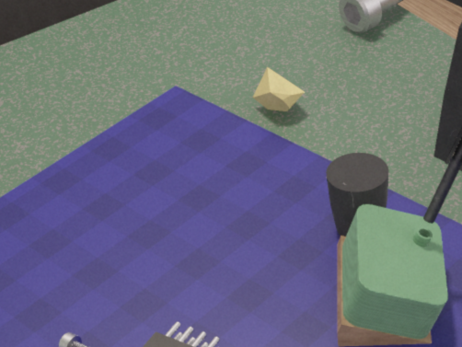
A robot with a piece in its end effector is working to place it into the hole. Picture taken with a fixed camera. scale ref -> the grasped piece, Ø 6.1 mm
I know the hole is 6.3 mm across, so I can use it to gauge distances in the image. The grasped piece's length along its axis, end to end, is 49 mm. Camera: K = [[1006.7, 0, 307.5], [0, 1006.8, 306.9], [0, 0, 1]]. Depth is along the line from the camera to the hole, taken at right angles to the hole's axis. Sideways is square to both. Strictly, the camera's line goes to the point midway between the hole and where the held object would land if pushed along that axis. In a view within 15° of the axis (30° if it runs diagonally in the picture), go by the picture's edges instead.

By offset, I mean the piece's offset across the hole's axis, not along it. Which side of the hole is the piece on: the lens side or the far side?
the far side

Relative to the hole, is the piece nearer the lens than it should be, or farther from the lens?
Farther

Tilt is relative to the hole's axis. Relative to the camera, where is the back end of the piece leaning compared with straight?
Away from the camera

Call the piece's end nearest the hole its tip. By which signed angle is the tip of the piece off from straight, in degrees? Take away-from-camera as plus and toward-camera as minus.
-10.3°

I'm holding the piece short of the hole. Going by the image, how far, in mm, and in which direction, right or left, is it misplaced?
1.1 mm, left
